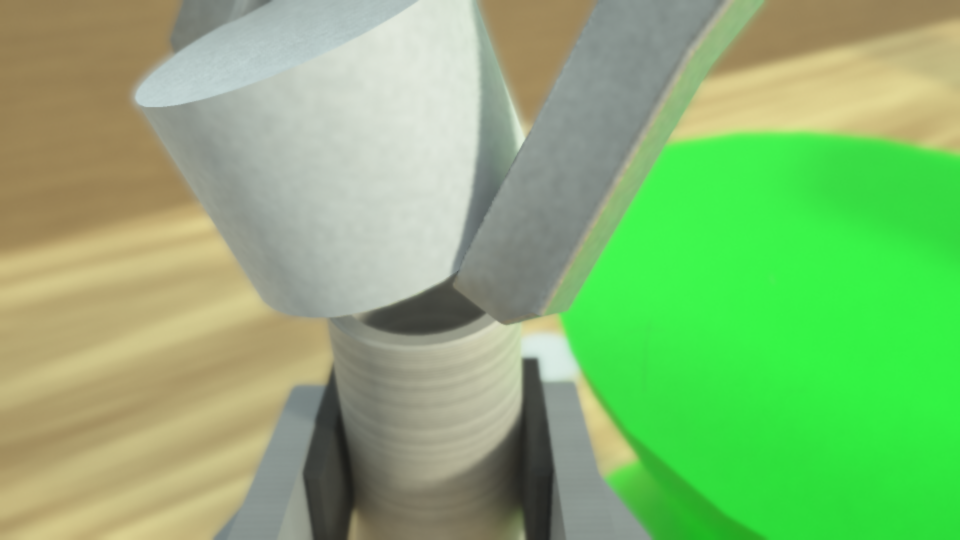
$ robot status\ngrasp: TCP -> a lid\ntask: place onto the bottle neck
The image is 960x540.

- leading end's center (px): (394, 221)
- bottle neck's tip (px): (422, 282)
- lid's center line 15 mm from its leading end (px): (297, 21)
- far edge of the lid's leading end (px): (393, 161)
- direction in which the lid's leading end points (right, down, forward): [0.34, 0.78, 0.52]
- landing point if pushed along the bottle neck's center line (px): (402, 296)
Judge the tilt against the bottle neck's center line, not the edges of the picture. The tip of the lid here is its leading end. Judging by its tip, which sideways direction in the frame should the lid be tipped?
Left
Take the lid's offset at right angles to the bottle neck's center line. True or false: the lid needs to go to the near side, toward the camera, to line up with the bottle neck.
False
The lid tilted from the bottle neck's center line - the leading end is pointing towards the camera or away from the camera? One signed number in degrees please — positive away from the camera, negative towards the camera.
-4
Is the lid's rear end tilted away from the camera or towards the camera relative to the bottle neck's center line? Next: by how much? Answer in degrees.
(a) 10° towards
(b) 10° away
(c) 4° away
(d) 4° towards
c
